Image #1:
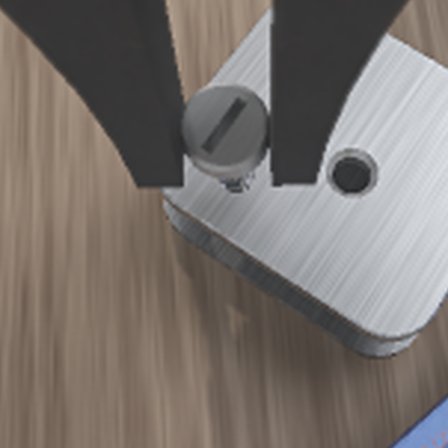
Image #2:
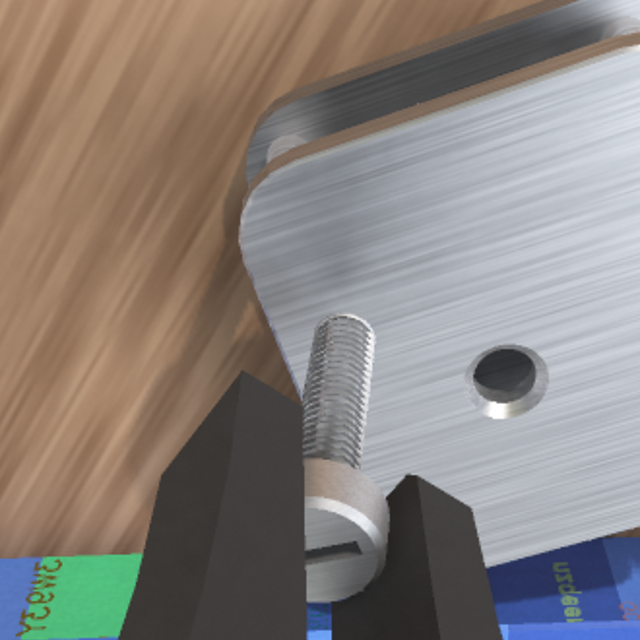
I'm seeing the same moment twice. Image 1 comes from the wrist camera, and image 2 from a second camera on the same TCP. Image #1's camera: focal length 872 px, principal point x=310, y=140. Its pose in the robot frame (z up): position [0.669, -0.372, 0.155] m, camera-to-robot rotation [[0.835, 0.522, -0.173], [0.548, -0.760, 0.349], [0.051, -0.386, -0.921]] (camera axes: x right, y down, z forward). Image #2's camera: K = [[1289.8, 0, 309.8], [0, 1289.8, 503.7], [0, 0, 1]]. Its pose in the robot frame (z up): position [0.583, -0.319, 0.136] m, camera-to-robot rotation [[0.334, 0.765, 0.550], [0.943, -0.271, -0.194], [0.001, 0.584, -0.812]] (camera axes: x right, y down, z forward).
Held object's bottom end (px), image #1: x=236, y=174
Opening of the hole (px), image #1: x=352, y=172
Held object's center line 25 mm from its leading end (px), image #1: x=226, y=134
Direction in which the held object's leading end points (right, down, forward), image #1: [-0.03, 0.24, 0.97]
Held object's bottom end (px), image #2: x=344, y=337
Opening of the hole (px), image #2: x=506, y=382
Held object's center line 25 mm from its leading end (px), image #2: x=317, y=516
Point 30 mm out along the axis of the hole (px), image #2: x=550, y=564
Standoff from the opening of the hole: 6.7 mm
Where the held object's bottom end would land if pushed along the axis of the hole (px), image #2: x=343, y=305
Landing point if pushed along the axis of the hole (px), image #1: x=237, y=189

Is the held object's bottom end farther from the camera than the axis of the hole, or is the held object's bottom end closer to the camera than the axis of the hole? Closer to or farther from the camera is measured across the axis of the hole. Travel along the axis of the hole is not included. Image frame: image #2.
Closer

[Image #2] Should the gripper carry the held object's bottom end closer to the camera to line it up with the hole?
No

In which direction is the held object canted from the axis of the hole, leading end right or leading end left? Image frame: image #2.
Right

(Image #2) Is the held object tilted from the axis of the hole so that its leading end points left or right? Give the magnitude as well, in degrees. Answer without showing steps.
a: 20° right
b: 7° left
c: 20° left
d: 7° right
d

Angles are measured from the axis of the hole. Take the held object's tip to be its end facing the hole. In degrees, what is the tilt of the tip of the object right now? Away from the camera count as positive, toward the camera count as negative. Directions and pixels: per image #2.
-5°

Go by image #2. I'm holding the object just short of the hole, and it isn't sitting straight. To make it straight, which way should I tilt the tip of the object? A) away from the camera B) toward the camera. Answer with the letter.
A

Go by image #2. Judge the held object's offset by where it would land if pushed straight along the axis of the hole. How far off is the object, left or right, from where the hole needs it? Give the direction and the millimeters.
14.9 mm left

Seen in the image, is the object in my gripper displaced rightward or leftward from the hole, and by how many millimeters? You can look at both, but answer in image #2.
Leftward, 14.9 mm

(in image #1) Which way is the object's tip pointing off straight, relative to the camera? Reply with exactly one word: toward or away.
away

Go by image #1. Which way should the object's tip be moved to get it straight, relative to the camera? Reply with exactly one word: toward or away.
toward
